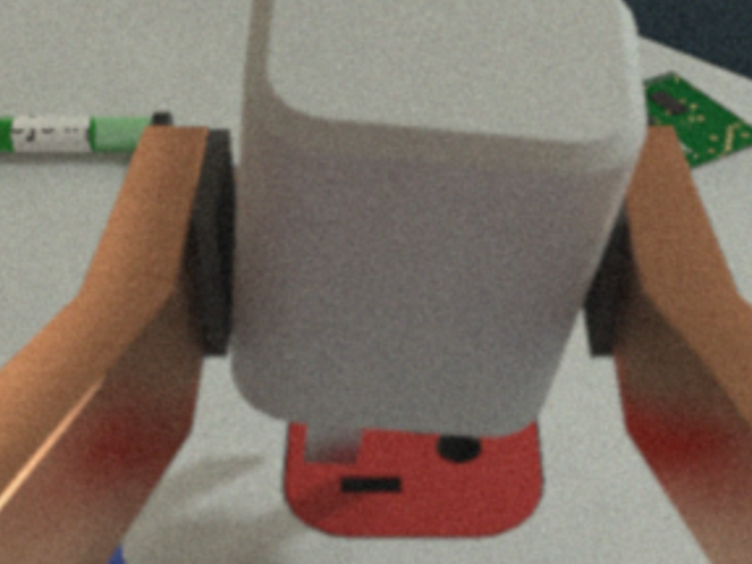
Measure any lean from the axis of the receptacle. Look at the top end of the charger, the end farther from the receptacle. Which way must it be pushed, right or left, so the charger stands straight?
Left
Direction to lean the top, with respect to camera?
Away from the camera.
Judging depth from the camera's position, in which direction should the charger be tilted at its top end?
Away from the camera's position
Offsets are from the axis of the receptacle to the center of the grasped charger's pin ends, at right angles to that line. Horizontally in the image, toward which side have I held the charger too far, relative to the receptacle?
The left.
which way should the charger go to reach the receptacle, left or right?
right
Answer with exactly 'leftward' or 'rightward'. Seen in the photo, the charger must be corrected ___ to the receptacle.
rightward
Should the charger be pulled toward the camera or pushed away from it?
pushed
